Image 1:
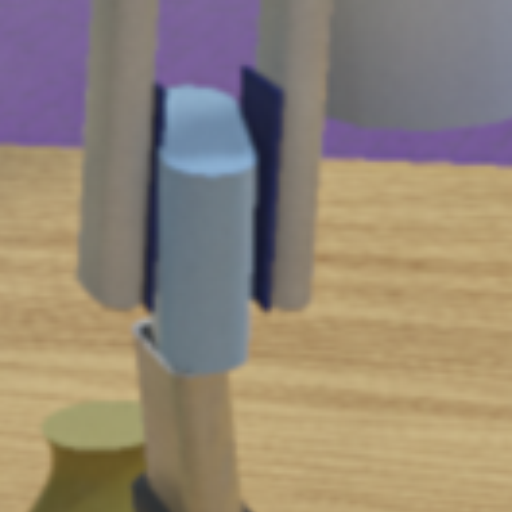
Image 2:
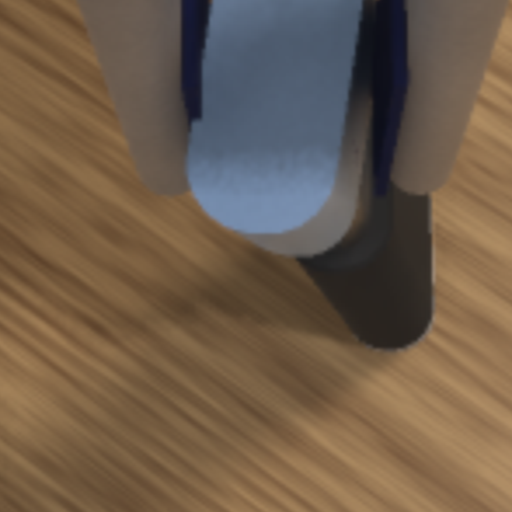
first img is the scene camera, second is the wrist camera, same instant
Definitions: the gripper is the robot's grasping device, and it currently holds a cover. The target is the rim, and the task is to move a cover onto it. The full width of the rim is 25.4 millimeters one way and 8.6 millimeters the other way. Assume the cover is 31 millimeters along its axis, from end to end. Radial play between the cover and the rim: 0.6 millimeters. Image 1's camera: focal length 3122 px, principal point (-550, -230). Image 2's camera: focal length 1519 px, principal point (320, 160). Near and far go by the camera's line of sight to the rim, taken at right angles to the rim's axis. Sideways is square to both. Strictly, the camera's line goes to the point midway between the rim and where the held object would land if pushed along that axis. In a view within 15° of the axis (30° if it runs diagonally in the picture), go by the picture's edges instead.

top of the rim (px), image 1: (179, 345)
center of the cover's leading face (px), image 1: (195, 324)
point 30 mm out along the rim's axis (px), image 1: (158, 152)
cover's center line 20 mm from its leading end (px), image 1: (198, 200)
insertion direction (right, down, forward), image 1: [0.14, 0.98, 0.16]
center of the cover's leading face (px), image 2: (309, 116)
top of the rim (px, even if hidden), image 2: (303, 86)
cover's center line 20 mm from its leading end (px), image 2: (290, 83)
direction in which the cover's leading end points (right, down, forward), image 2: [0.08, 0.12, 0.99]
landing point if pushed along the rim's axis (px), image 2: (316, 129)
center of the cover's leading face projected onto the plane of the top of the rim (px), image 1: (198, 355)
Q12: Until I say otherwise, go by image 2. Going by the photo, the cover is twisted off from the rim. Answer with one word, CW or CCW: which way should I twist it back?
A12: CCW
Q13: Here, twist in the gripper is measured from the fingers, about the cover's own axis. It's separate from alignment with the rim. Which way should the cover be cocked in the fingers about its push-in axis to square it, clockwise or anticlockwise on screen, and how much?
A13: anticlockwise, 9°
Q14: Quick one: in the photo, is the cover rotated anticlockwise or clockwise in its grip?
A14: It's rotated clockwise in its grip.
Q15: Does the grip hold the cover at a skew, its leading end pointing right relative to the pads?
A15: yes
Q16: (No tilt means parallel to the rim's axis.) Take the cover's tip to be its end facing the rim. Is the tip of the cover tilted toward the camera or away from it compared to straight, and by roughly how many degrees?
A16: Away from the camera, 10°
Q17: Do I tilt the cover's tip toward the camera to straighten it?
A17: Yes.
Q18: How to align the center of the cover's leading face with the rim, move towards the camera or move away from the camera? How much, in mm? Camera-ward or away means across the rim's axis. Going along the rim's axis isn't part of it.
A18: 5.1 mm away
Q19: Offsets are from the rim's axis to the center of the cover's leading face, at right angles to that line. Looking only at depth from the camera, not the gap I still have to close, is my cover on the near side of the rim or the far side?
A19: It's on the near side.
